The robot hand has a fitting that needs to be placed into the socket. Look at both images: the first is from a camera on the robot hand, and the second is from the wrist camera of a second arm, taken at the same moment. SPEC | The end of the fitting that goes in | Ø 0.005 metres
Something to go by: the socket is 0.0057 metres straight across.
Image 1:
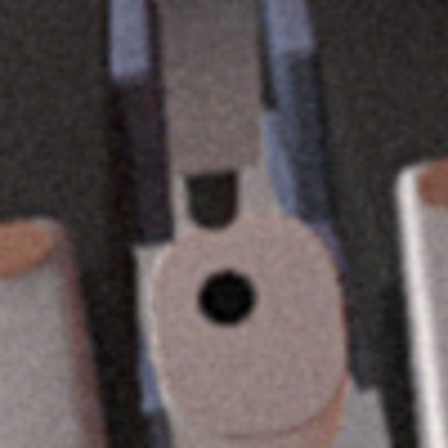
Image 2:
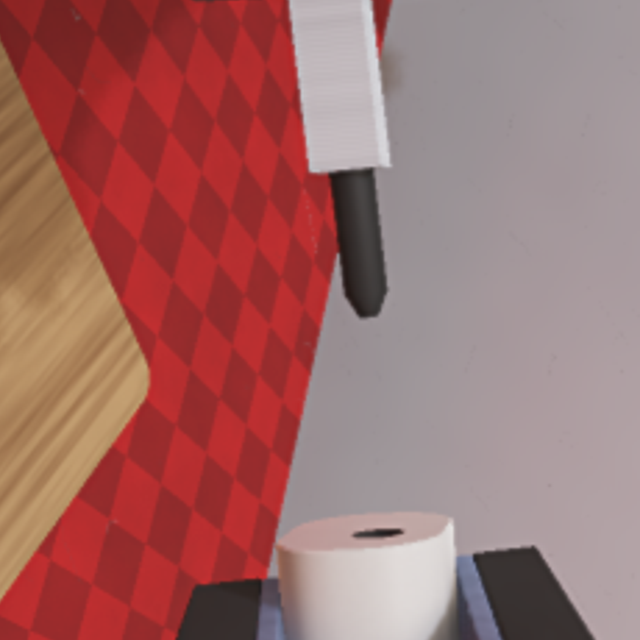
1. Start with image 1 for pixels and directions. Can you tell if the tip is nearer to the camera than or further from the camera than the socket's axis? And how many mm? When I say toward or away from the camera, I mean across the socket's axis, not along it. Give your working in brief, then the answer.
Image 1: tip at (213, 219), socket at (227, 298)
Image 2: tip at (368, 317), socket at (378, 533)
Let g be the gap along the axis, d the offset away from image 1's camera, and s the offset to the right in image 1
s ≈ -0.7 mm
In image 1 it looks 7.3 mm out along the axis: 0.33 g + 0.94 d = 7.3
In image 2 it looks 24.8 mm out along the axis: 0.98 g - 0.17 d + 0.04 s = 24.8
Solving: g = 25.2 mm, d = -1.1 mm
Answer: Nearer, 1.1 mm
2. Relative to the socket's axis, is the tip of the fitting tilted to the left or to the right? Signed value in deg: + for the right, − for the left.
-1
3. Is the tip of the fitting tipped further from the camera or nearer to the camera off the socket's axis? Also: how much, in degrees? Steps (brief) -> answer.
If it were straight, the fitting would be seen about 22° from end-on
It's seen about 27° from end-on
Its rear end leans 27 - 22 = 5° further from the camera, so its tip points nearer to the camera
Answer: Nearer, 5°
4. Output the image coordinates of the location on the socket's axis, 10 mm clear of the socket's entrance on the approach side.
(224, 264)
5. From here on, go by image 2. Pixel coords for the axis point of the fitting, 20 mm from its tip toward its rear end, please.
(346, 132)
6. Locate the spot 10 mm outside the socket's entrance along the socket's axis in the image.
(371, 449)
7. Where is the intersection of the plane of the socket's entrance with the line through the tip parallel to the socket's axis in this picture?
(385, 531)
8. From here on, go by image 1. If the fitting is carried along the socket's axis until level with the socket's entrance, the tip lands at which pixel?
(221, 308)
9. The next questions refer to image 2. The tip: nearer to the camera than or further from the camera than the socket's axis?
Further
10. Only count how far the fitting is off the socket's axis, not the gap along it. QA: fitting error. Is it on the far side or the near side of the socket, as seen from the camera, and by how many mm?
Far side, 0.8 mm
